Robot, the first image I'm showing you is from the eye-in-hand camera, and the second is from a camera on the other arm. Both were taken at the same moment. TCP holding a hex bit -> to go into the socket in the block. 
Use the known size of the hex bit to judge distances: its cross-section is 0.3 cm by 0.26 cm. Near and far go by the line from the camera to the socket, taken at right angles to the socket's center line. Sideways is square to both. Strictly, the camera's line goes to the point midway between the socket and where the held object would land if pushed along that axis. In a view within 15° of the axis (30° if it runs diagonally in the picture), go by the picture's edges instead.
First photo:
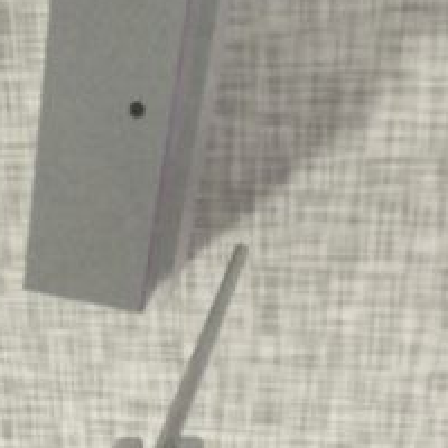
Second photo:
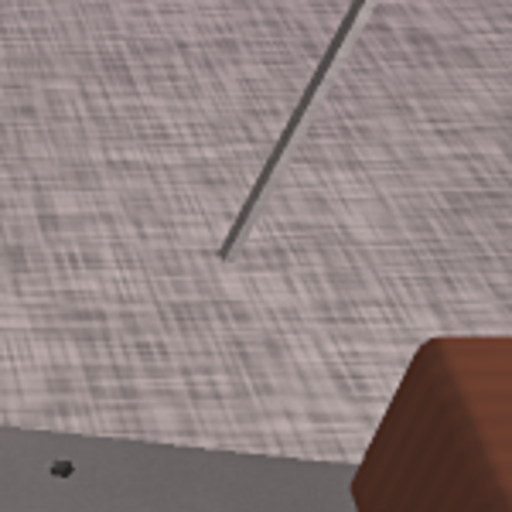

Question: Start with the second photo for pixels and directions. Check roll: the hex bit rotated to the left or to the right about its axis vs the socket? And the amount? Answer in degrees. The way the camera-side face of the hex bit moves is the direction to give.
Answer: Can't tell exactly from this view: probably between 4° right and 42° right. I'd look again from closer, or from another side.
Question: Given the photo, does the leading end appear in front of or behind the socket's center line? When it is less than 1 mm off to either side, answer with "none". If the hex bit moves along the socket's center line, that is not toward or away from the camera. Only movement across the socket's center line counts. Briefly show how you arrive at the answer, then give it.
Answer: The second photo: leading end at (226, 256), socket at (60, 467)
The first photo: leading end at (242, 249), socket at (137, 109)
Let g be the gap along the axis, d the offset away from the second photo's camera, and s the offset to the right in the second photo
s ≈ 14.6 mm
In the second photo it looks 34.8 mm out along the axis: 0.72 g + 0.69 d - 0.03 s = 34.8
In the first photo it looks 34.6 mm across the axis (down is positive): 0.81 d + 0.58 s = 34.6
Solving: g = 18.0 mm, d = 32.3 mm
Answer: behind
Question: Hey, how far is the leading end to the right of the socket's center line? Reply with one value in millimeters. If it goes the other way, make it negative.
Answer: 14.6
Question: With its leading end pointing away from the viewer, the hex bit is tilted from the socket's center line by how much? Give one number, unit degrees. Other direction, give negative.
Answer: 1
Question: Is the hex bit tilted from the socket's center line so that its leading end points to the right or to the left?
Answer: left
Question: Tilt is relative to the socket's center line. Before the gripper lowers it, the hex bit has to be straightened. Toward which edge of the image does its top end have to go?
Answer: Left
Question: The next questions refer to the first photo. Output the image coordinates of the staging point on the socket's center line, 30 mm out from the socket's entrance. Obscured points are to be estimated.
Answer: (108, 129)
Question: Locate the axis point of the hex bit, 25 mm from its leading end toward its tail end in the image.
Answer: (220, 304)
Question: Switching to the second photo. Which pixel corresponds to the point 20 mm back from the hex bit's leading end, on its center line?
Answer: (286, 145)
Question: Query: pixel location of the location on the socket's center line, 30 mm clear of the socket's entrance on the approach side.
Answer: (98, 299)
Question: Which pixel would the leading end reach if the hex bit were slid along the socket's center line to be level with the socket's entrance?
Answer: (198, 352)
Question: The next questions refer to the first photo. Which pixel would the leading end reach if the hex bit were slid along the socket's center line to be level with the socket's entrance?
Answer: (248, 228)
